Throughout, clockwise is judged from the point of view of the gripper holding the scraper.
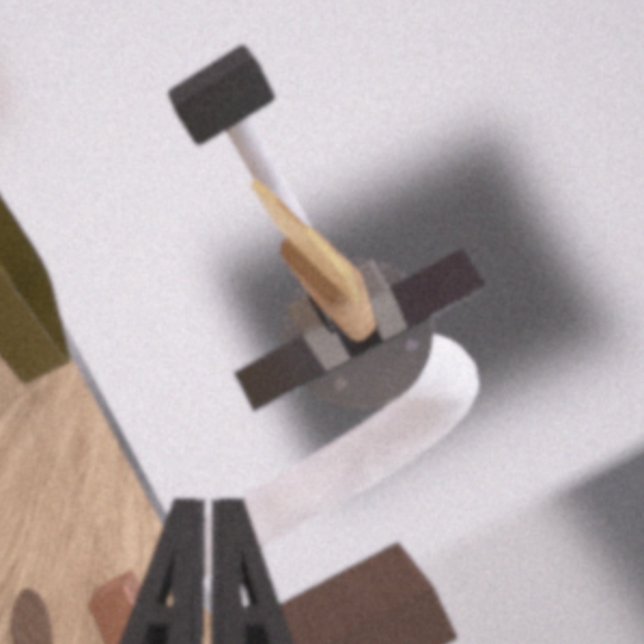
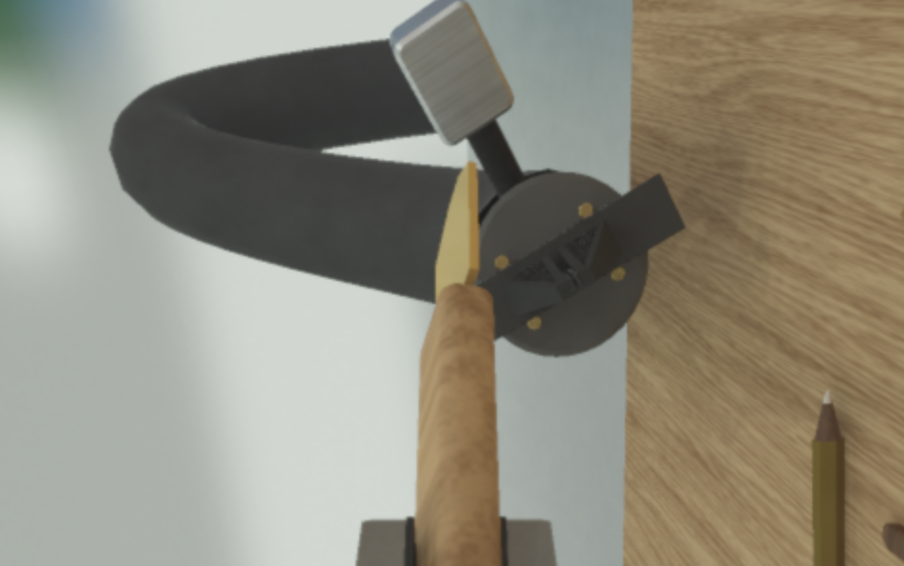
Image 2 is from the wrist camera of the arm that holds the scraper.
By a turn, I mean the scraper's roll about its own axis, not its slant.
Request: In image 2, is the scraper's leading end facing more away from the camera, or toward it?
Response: Away
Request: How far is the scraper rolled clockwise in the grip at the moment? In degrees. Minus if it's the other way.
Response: 15
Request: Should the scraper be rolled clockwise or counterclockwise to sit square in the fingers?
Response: Counterclockwise
